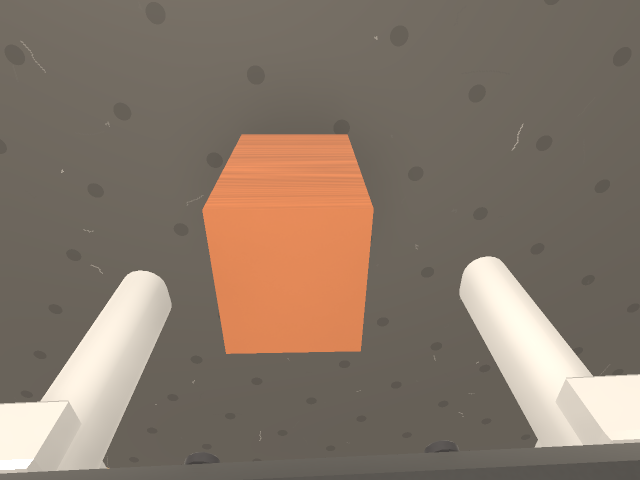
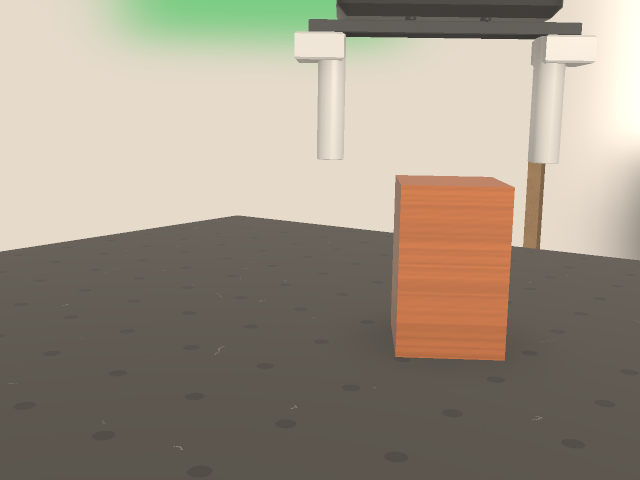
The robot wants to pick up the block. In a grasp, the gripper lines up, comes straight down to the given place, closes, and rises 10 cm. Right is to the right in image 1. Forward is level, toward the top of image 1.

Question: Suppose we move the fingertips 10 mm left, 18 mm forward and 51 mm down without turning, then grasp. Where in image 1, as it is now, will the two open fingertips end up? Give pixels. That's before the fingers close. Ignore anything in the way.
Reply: (175, 179) and (401, 171)

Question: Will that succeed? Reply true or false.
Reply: true

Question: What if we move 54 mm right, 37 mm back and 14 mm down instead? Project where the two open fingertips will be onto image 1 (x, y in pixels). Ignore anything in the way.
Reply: (336, 341) and (564, 331)

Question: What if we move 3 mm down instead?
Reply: (172, 286) and (457, 274)

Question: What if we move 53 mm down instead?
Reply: (206, 216) and (417, 208)

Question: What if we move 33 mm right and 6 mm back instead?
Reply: (276, 306) and (556, 294)

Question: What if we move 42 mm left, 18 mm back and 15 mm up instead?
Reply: (23, 374) and (329, 360)

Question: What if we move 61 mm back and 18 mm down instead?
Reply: (210, 378) and (420, 369)

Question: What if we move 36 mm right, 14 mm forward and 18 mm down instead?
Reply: (285, 226) and (554, 216)

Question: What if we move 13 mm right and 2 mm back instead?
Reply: (211, 297) and (499, 285)
